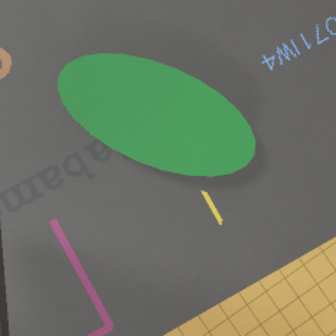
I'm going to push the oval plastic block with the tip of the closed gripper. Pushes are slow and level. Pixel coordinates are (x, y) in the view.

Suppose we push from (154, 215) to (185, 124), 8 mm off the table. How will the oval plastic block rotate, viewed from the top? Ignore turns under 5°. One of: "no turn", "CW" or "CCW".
CCW
